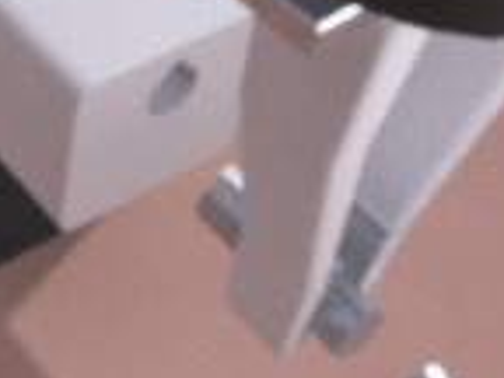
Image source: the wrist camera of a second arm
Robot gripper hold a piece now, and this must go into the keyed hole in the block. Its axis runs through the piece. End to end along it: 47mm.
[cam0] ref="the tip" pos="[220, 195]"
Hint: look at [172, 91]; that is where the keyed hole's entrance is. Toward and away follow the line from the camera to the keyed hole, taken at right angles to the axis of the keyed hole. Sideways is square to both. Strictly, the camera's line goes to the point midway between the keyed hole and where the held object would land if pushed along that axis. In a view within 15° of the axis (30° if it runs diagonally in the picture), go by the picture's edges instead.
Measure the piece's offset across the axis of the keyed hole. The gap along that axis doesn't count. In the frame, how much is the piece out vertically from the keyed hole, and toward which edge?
10.2 mm, toward the bottom edge

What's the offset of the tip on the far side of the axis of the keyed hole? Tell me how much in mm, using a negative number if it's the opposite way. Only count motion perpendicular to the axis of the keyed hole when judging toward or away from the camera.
10.6

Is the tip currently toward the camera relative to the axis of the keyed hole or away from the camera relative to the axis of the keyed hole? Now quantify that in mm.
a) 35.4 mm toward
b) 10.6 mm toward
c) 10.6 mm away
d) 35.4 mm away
c

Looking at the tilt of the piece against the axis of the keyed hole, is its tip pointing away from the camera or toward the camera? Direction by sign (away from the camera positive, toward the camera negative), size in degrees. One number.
3

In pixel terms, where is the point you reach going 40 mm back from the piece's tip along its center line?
[337, 313]

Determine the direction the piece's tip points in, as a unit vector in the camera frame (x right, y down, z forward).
[-0.53, -0.61, 0.59]

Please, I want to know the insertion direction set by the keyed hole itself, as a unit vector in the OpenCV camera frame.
[-0.56, -0.62, 0.55]

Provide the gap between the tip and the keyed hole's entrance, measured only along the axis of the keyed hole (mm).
23.4 mm

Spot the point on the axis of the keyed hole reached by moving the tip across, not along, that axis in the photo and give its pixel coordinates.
[237, 152]

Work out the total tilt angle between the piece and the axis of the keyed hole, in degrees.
3°
